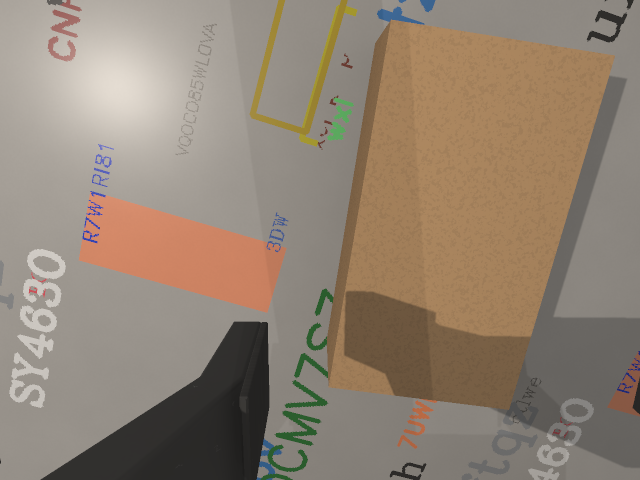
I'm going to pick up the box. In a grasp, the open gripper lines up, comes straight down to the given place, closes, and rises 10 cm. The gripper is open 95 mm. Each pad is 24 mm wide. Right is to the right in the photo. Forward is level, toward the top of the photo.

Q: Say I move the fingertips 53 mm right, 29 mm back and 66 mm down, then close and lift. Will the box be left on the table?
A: Yes.

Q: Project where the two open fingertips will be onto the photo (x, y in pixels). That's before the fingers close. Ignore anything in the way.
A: (414, 341) and (637, 342)

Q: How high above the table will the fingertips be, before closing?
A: 20 mm
